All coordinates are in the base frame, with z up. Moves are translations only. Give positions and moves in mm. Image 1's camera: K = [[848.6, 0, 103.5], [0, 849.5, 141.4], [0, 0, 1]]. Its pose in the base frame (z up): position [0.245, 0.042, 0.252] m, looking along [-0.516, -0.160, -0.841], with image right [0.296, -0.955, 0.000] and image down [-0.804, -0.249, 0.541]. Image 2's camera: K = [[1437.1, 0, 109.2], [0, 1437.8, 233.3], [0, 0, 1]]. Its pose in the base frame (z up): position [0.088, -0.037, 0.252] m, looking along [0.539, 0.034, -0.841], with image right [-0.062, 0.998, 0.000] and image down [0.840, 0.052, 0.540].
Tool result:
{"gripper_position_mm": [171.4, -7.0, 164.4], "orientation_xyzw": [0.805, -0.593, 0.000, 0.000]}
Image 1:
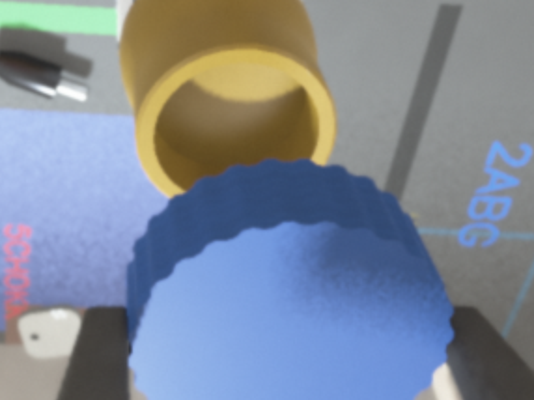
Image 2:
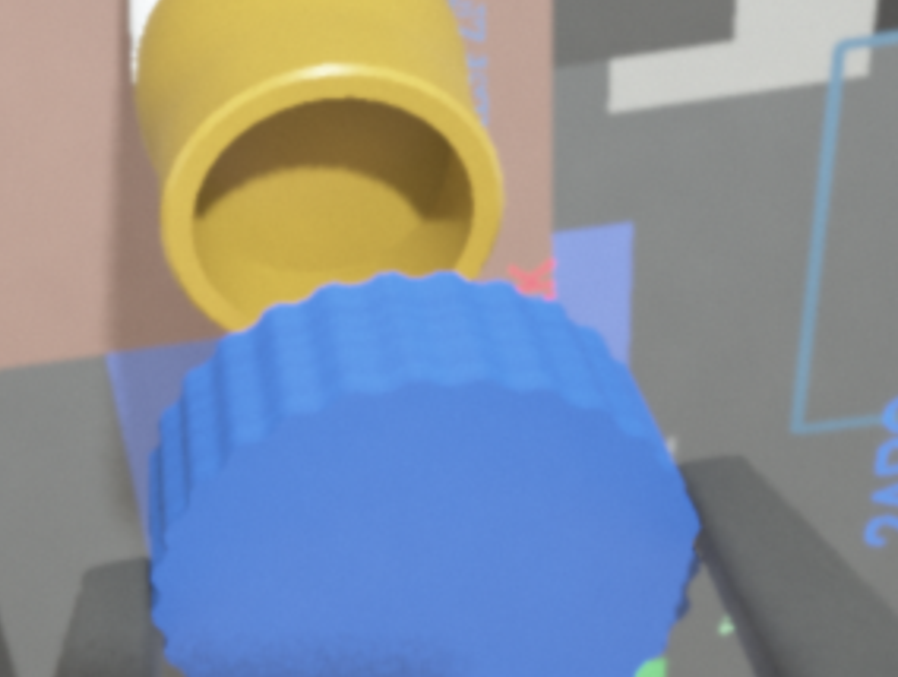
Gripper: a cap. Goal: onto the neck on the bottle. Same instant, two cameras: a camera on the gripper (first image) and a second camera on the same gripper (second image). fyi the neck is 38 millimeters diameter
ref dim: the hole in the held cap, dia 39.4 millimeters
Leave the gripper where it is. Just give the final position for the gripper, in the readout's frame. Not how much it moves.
[171.4, -7.0, 164.4]

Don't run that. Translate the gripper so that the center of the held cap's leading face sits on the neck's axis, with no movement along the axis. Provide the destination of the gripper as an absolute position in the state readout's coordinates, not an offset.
[170.8, -7.3, 164.4]
